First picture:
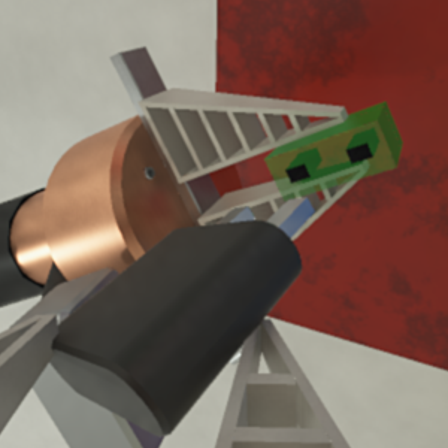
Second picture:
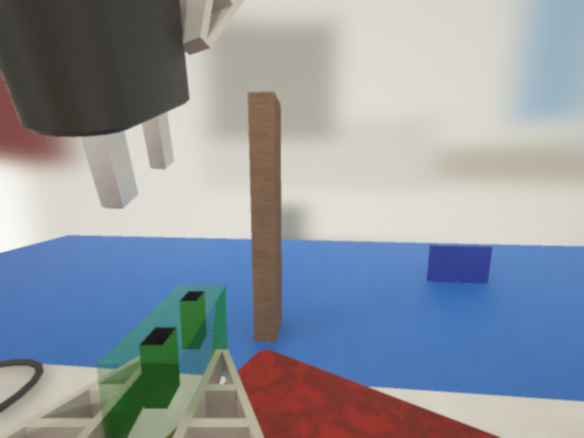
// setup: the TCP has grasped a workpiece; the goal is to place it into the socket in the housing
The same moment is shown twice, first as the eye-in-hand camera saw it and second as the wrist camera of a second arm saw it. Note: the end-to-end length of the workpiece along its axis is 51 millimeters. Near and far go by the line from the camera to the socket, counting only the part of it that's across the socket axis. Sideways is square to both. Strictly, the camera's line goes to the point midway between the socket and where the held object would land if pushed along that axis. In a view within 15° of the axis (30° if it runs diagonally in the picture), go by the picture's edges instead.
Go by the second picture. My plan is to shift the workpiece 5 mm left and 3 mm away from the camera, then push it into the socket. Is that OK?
Not yet. That move goes the wrong way. Tilt the workpiece's back end 5° right and 21° away from the camera, pivoting on its tip. Roll it 2° clockwise, as seen from its back end. Shift the workpiece 5 mm right and 3 mm away from the camera. Then push it straight in.
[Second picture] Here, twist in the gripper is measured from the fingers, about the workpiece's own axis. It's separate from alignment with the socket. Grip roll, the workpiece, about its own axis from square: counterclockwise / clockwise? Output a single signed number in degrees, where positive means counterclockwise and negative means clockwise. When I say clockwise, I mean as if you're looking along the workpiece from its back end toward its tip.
33
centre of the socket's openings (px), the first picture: (327, 163)
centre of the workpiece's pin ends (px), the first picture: (272, 208)
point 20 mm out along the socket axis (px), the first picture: (311, 190)
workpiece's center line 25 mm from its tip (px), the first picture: (200, 278)
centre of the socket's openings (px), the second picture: (178, 312)
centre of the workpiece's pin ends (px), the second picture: (145, 181)
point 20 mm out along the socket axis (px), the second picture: (173, 240)
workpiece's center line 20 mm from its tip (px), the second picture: (126, 87)
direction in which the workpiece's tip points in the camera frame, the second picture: [-0.07, 0.86, 0.50]
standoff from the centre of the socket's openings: 35 mm
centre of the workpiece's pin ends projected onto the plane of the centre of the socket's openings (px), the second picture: (155, 321)
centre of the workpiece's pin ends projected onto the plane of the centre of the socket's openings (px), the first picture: (309, 157)
